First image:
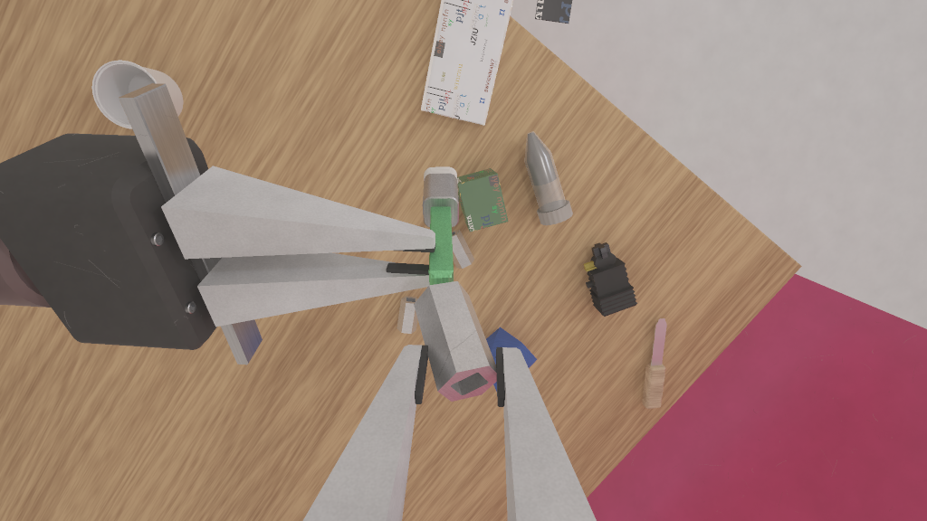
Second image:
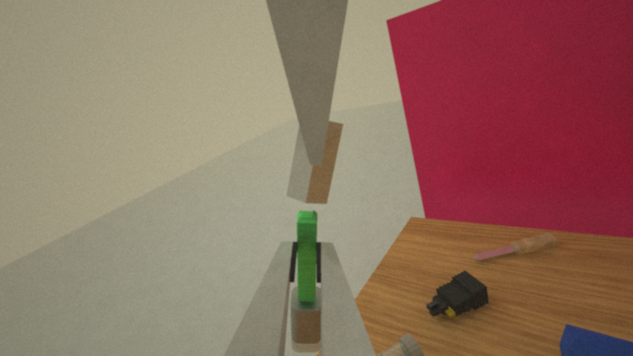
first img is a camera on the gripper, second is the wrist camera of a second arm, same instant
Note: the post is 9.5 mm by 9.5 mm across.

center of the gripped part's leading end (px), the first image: (441, 299)
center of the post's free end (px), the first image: (441, 283)
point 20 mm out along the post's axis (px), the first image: (441, 319)
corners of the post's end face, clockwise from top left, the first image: (431, 275), (451, 275), (451, 290), (431, 291)
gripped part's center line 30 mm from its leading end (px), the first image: (464, 368)
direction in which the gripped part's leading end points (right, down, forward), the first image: [-0.28, -0.70, 0.66]
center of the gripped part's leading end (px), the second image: (307, 197)
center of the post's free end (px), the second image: (307, 214)
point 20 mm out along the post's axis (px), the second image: (307, 175)
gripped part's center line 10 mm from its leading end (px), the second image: (311, 176)
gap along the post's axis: 9 mm
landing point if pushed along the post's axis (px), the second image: (307, 214)
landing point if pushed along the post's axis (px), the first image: (441, 283)
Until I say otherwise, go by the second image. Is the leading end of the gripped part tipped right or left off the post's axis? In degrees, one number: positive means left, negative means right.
10
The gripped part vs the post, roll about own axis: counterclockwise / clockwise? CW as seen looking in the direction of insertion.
counterclockwise
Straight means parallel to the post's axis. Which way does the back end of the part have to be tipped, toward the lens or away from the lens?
Toward the lens
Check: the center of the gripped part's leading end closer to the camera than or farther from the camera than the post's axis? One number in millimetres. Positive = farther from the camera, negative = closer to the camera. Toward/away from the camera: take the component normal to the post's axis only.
0
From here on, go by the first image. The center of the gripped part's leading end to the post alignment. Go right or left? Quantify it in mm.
0 mm
